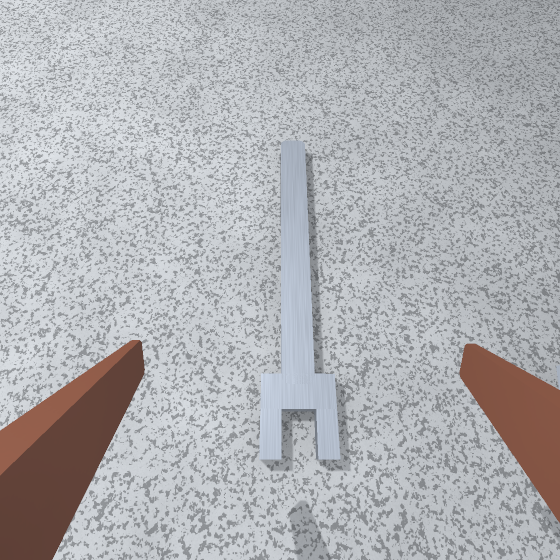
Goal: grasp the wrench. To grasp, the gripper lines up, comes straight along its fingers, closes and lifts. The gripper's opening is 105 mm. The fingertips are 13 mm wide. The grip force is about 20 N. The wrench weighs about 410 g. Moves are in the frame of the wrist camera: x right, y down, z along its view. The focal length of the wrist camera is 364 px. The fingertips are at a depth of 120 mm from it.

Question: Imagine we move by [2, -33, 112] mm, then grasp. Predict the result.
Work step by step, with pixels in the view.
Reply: Open fingertips: [212, 267] and [376, 269]
Their height above the table: 12 mm
Way in: clear.
The fingers overlap it by 5 mm from their tips.
Width at the pads: 17 mm
Once gripped, the pads press on it head-on.
Weight: about 410 g
Center of mass: [295, 283]
The pads can hold that.
Answer: It's held firmly, and lifts cleanly.
